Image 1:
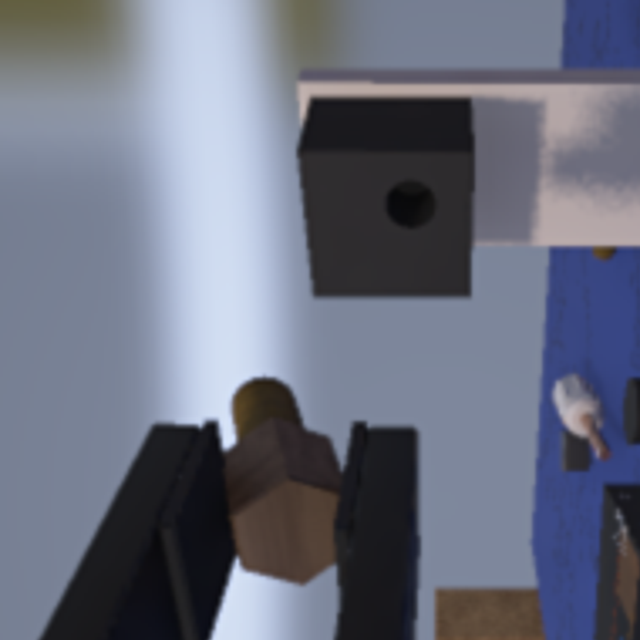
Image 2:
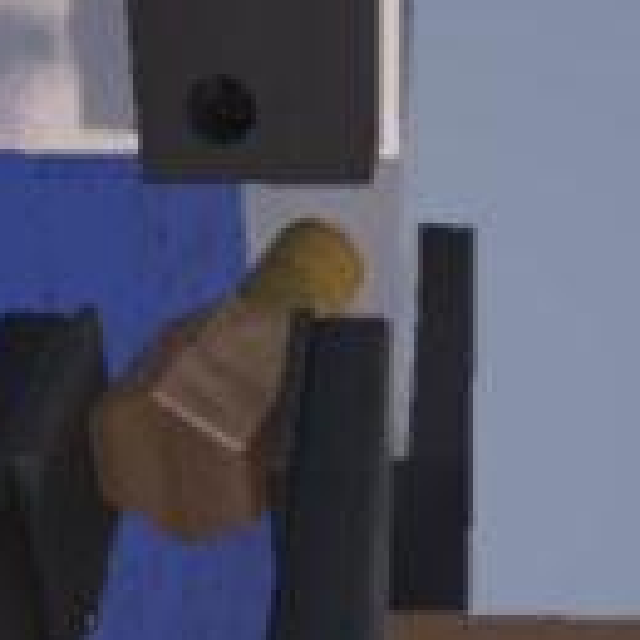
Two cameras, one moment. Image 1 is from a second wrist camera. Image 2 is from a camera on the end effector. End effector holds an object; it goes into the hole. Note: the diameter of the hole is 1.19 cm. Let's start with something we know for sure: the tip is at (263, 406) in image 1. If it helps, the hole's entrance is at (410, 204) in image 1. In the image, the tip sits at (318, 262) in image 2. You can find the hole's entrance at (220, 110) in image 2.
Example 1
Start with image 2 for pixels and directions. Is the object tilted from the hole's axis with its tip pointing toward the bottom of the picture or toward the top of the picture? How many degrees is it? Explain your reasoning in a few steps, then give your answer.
Tip at (318, 262)
30 mm back along its center line: (213, 410)
If it were straight, that would be at (287, 364)
The difference has a component of 54.7 px toward the bottom of the picture
At about 9.23 px/mm, that's 54.7 / 9.23 = 5.9 mm
Its back end leans asin(5.9 / 30) = 11° that way, so its tip points toward the top of the picture
Answer: Up, 11°
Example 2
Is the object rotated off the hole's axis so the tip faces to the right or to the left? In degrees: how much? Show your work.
Tip at (318, 262)
30 mm back along its center line: (213, 410)
If it were straight, that would be at (287, 364)
The difference has a component of 79.3 px to the left
At about 9.99 px/mm, that's 79.3 / 9.99 = 7.9 mm
Its back end leans asin(7.9 / 30) = 15° that way, so its tip points to the right
Answer: Right, 15°
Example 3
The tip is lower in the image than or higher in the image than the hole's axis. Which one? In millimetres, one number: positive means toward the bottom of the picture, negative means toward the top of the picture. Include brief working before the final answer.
Tip at (318, 262), hole at (220, 110)
Gap along the axis ≈ 74.5 mm
Pushed straight in, it lands at (363, 114)
Its miss has a component of 3.2 px toward the bottom of the picture
Scale that way ≈ 6.03 px/mm
Offset = 3.2 / 6.03 = 0.5 mm
Answer: 0.5
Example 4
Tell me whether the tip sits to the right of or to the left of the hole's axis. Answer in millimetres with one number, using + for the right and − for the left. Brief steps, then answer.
Tip at (318, 262), hole at (220, 110)
Gap along the axis ≈ 74.5 mm
Pushed straight in, it lands at (363, 114)
Its miss has a component of 143.0 px to the right
Scale that way ≈ 5.95 px/mm
Offset = 143.0 / 5.95 = 24.0 mm
Answer: 24.0
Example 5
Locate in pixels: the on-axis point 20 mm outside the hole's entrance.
(199, 140)
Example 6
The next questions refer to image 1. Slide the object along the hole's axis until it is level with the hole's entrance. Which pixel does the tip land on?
(306, 203)
